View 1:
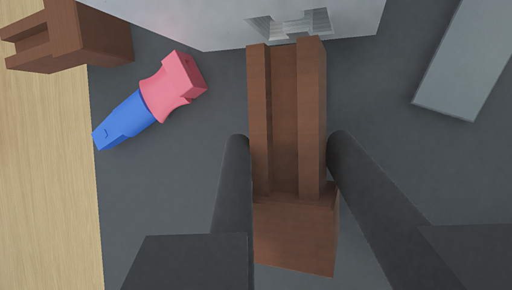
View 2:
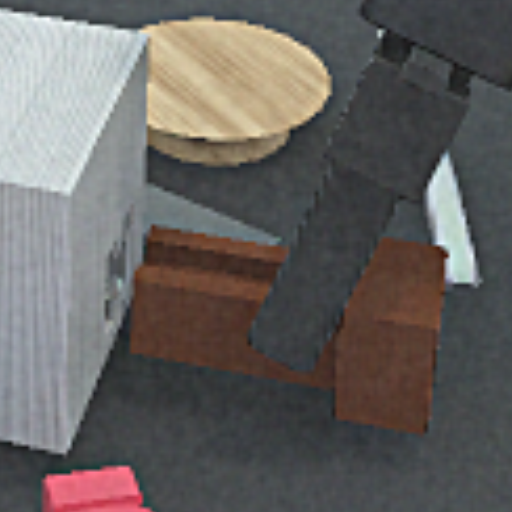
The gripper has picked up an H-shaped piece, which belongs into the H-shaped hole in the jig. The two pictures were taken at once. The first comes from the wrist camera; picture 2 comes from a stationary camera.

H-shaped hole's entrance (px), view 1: (292, 27)
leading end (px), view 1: (288, 48)
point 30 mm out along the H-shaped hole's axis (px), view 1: (290, 104)
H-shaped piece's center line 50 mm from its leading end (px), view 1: (291, 169)
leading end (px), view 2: (141, 288)
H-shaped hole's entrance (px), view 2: (118, 272)
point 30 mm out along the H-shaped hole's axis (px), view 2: (219, 292)
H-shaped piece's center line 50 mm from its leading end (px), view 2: (313, 318)
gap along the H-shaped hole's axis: 7 mm
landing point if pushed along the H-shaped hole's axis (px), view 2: (116, 283)
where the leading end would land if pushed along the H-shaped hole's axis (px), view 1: (289, 29)

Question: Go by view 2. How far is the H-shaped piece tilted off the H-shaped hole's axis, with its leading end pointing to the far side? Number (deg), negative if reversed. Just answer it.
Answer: -1.8

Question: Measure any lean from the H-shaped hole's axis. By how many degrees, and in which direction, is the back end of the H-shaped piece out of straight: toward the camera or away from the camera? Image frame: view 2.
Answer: 1.8°, away from the camera

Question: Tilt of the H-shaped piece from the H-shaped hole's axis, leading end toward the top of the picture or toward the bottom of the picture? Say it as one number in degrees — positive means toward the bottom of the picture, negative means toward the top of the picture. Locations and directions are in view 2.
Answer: +1.4

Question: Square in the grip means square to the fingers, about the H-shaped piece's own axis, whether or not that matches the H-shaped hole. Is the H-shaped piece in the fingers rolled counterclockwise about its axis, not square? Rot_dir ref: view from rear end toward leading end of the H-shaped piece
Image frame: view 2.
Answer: yes

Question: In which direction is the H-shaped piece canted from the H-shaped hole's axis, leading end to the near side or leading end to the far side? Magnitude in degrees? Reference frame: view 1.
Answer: far side, 0.5°

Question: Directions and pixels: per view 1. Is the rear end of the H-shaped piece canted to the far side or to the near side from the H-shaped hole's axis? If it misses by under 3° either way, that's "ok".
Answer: ok

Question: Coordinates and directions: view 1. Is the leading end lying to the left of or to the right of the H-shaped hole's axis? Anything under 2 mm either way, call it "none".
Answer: none

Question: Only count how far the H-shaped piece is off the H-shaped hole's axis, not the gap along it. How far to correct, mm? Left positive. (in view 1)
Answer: -1 mm
